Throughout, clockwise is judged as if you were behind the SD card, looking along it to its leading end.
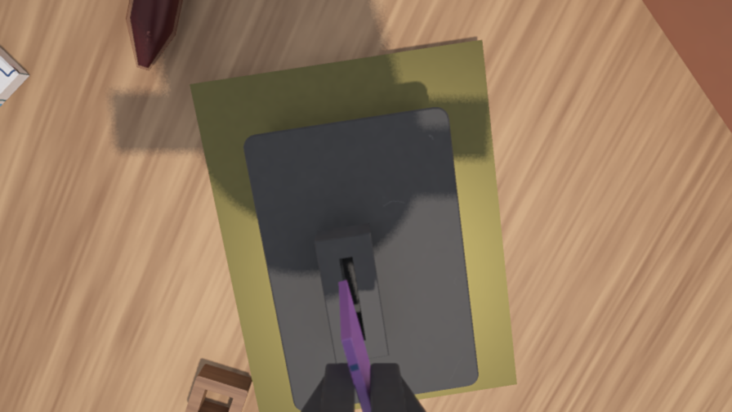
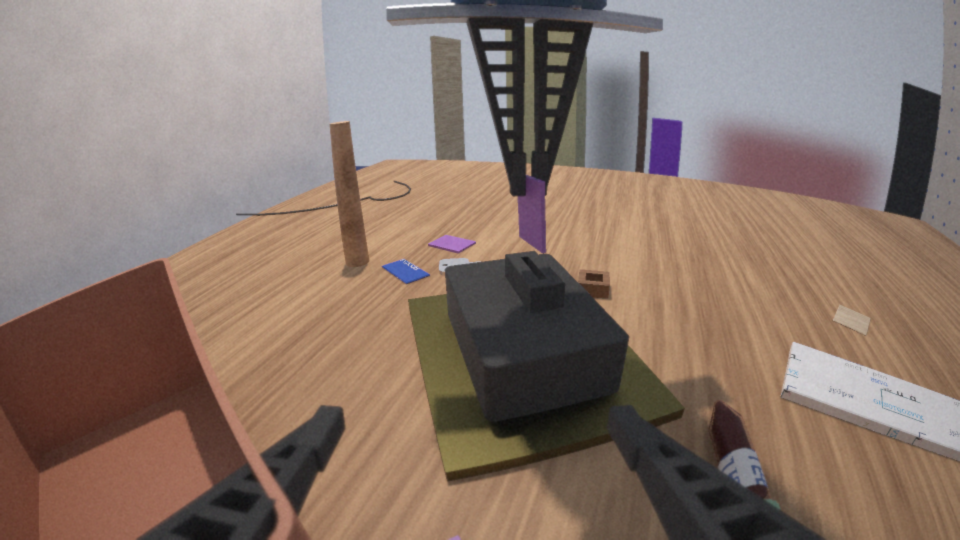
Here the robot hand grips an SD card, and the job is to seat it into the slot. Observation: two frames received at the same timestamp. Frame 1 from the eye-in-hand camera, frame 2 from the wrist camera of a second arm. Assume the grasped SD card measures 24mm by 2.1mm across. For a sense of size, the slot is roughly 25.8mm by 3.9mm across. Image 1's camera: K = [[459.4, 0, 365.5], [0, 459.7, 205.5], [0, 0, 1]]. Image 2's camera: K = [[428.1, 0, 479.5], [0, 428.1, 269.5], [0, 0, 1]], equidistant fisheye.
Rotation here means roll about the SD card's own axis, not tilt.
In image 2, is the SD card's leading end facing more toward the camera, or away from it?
away
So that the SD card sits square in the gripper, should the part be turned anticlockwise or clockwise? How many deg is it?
clockwise, 15°
